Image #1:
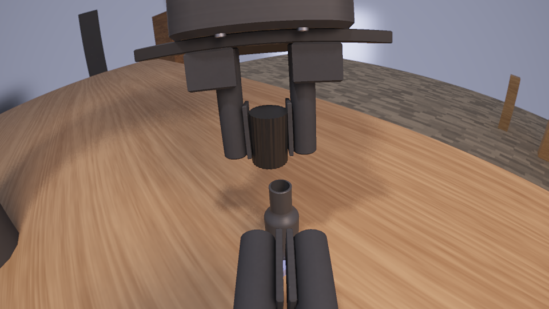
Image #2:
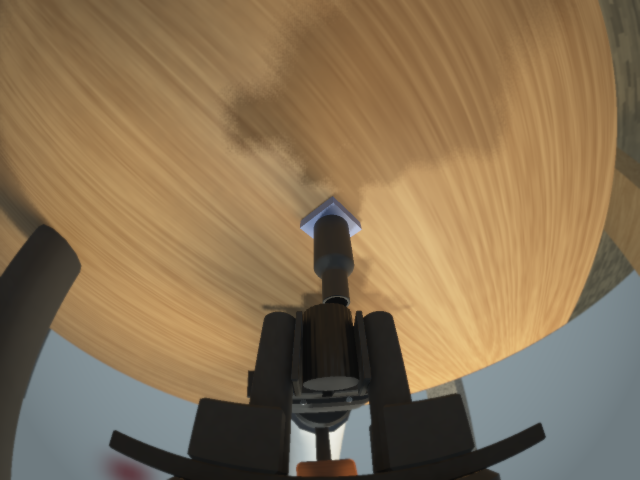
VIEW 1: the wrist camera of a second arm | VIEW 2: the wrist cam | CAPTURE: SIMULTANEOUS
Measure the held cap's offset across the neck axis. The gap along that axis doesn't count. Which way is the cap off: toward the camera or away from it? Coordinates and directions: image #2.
Toward the camera, 8.5 mm.

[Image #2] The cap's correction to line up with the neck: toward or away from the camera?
Away

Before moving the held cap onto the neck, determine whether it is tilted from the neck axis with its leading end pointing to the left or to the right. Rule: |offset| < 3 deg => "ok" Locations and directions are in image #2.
ok

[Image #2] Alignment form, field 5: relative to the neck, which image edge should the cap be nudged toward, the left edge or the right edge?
Right edge

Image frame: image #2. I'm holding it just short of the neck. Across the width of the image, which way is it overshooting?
To the left.

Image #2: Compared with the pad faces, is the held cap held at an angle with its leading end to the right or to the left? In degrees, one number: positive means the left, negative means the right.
2

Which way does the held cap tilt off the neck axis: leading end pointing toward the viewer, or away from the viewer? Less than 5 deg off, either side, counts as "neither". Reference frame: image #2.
neither

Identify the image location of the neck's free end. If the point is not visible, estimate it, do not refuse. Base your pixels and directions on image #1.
x=280, y=185

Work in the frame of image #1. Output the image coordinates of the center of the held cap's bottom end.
x=269, y=159

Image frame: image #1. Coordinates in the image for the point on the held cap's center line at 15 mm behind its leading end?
x=269, y=133

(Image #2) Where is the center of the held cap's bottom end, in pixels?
x=327, y=316

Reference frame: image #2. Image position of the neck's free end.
x=336, y=303

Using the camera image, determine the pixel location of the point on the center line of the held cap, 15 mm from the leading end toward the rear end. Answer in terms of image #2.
x=329, y=352

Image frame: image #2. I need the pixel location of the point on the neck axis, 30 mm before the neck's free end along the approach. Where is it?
x=340, y=370

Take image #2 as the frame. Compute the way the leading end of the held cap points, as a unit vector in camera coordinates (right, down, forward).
[-0.04, -0.67, 0.74]

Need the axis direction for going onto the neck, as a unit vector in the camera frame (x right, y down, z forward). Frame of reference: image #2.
[-0.01, -0.67, 0.75]

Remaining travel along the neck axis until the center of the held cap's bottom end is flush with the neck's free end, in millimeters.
11.1 mm

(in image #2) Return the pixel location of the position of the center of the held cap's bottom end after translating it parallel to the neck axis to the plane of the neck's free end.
x=326, y=292

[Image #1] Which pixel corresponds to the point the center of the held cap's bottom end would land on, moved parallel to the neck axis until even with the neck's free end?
x=271, y=177

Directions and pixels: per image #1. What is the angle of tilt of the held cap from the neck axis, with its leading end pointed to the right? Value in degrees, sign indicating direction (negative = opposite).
-1
